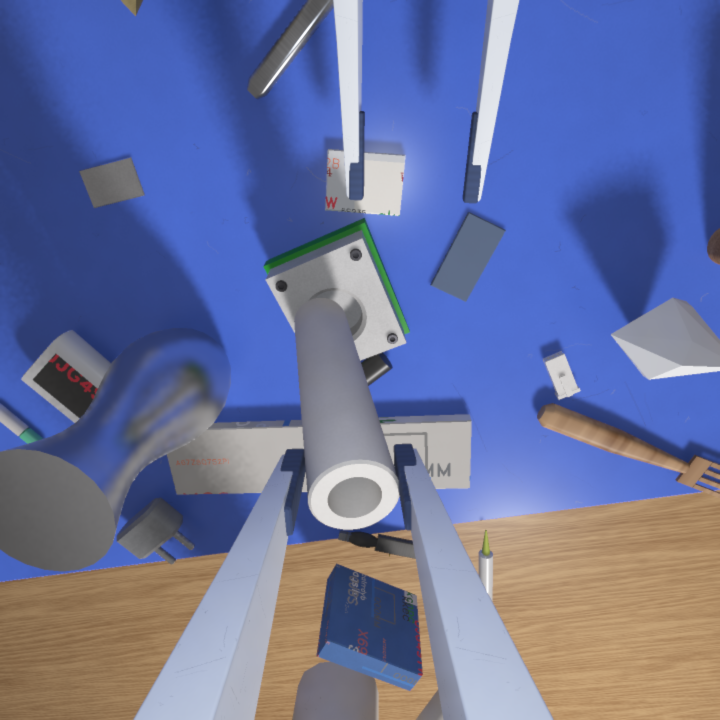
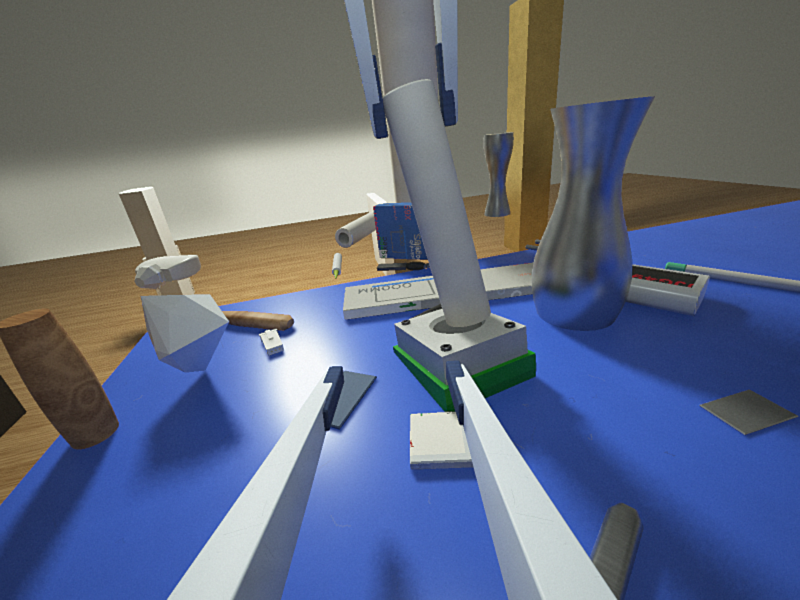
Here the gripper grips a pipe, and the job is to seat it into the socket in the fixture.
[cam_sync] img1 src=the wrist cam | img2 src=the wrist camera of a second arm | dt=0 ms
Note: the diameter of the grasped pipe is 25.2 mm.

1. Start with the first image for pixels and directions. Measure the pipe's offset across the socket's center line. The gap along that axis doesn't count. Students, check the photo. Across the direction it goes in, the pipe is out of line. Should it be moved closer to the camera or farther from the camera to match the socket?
Closer
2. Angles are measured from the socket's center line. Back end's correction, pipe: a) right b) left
b
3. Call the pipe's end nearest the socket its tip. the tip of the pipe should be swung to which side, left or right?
right
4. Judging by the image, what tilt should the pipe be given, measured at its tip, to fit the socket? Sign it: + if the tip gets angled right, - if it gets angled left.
8°
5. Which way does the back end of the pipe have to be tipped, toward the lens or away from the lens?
Away from the lens
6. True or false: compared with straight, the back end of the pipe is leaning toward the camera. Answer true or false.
true
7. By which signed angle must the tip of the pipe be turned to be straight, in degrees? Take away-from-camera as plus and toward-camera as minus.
-2°
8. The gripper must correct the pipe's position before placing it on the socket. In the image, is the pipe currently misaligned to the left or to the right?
To the left
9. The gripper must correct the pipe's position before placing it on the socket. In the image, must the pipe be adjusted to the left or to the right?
To the right
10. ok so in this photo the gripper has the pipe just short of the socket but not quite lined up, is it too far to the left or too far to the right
too far to the left
